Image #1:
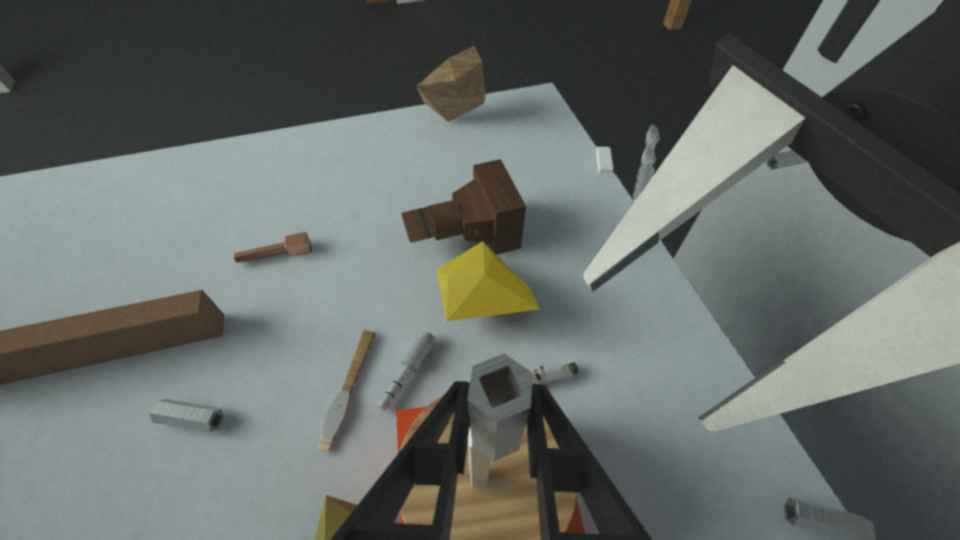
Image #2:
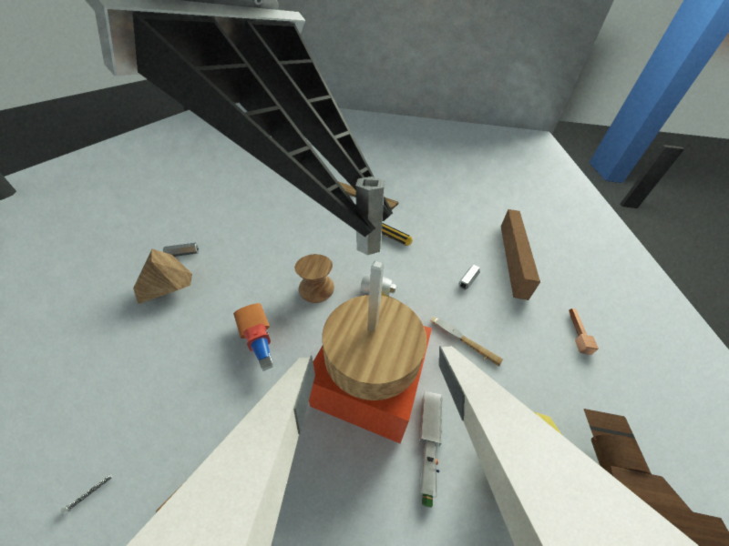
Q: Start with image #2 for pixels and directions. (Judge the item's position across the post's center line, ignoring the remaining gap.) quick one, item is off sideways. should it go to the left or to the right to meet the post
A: to the right
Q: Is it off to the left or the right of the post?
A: left
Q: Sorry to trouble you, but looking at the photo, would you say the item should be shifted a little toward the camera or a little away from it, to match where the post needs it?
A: away
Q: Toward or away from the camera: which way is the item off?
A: Toward the camera
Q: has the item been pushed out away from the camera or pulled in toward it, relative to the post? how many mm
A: pulled in toward the camera, 2.4 mm
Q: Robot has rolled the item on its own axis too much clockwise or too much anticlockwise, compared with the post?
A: anticlockwise
